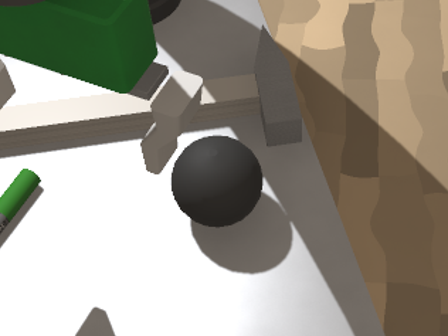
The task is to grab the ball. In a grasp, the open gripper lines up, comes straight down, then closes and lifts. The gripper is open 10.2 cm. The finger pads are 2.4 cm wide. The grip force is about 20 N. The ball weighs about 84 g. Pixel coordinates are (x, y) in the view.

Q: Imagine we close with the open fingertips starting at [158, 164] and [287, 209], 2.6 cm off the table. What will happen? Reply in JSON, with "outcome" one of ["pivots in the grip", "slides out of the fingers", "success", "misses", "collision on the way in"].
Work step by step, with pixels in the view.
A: Way in: clear.
The fingers overlap it by 3.8 cm from their tips.
Width at the pads: 6.4 cm
Once gripped, the pads press on it head-on.
Weight: about 84 g
Center of mass: [217, 181], 0.1 cm horizontally from the middle of where it's gripped
The pads can hold that.
Answer: {"outcome": "success"}
